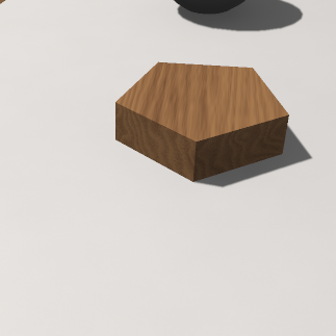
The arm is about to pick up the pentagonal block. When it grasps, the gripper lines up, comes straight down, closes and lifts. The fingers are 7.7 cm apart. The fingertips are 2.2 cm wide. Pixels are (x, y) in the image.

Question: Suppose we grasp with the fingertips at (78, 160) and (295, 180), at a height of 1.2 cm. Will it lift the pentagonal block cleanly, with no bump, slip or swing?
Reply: No
